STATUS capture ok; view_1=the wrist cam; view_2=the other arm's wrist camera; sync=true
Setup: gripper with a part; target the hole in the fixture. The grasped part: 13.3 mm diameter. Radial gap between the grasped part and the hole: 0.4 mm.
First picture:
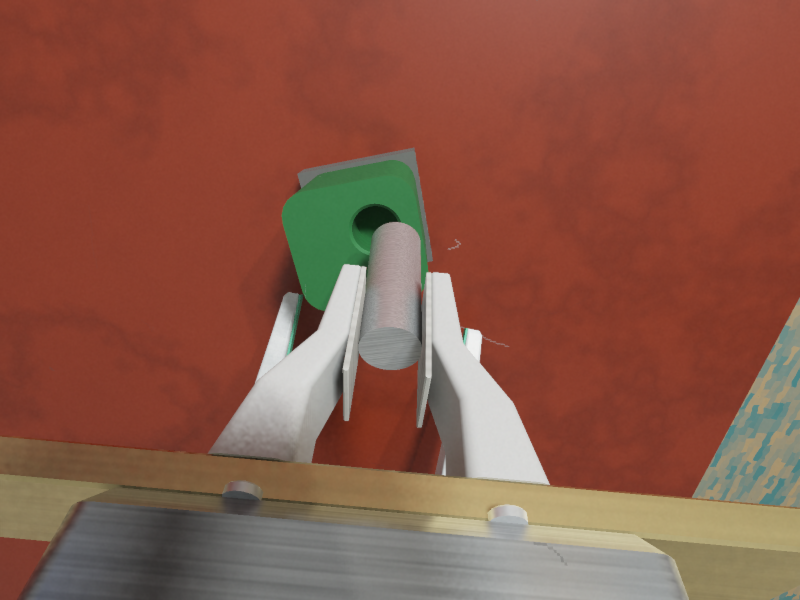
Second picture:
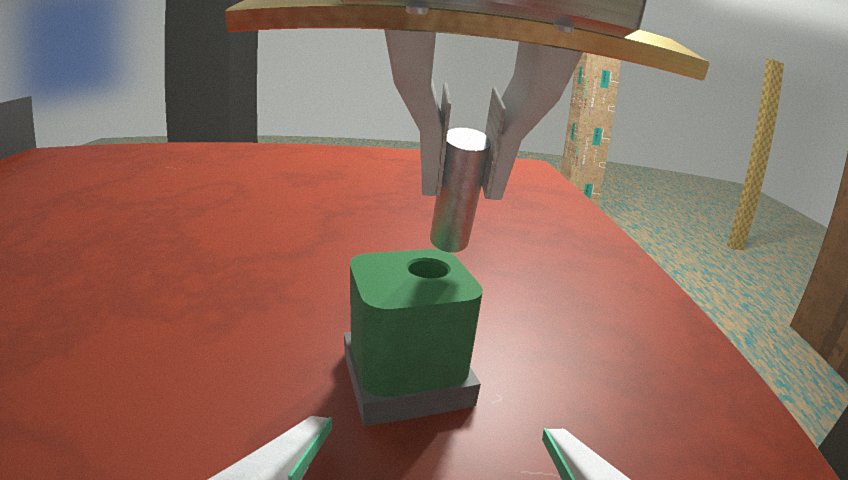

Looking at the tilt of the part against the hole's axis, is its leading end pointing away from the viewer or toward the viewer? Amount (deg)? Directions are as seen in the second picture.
away, 18°
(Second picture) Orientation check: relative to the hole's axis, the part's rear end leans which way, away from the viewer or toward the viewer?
toward
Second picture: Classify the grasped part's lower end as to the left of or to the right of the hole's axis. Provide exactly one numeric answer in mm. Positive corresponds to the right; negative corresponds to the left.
6
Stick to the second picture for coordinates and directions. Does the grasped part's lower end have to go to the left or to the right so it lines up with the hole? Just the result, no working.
left
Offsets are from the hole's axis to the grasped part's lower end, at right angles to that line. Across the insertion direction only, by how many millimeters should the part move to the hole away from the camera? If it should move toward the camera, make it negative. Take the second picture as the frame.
-1 mm
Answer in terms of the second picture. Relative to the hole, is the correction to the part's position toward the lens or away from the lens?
Toward the lens
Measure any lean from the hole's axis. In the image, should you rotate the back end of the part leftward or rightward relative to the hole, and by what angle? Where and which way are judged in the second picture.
Leftward, 3°
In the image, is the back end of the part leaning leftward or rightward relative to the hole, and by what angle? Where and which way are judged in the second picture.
Rightward, 3°
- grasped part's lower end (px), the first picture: (395, 243)
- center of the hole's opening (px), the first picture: (375, 230)
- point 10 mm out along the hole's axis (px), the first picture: (372, 240)
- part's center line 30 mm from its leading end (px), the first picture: (391, 321)
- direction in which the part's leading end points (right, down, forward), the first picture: [0.04, -0.66, 0.75]
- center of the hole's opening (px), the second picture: (428, 267)
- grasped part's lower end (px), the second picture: (449, 239)
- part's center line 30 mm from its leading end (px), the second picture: (463, 162)
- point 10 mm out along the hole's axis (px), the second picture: (430, 241)
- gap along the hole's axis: 11 mm
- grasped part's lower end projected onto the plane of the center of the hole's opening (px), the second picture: (446, 268)
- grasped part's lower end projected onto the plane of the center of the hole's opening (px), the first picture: (397, 232)
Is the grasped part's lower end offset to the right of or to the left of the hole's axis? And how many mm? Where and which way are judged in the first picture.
right, 6 mm
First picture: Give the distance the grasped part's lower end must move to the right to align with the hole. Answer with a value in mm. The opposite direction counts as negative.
-6
